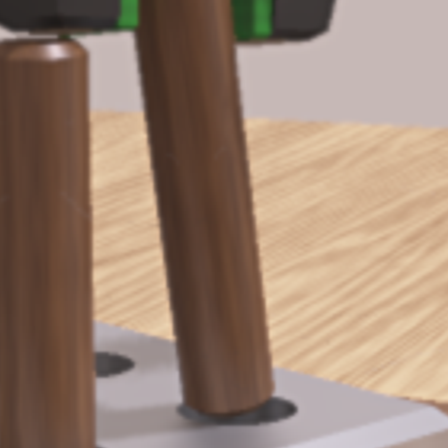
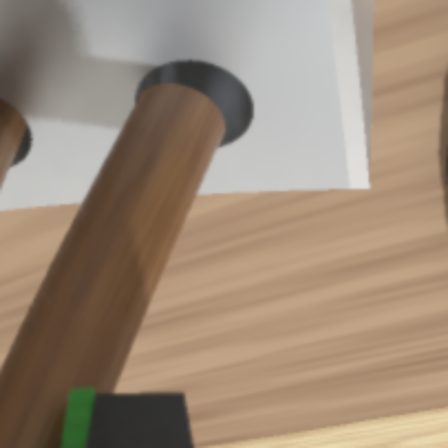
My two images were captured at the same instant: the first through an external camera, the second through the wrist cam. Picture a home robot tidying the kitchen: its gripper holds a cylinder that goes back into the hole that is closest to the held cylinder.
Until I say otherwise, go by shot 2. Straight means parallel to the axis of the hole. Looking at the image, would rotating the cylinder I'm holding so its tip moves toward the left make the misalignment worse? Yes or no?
No

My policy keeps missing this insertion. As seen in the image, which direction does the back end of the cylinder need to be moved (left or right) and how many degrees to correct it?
Right, 8.8 degrees

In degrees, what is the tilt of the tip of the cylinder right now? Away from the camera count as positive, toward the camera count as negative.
-5.4°

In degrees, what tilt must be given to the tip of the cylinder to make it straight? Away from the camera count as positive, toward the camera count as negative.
+5.4°

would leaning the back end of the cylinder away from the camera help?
no

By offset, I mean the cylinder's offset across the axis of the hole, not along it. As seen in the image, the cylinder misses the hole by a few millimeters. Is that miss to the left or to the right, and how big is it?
To the left, 1 mm

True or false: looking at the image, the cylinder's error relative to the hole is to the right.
False

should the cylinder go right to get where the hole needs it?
yes
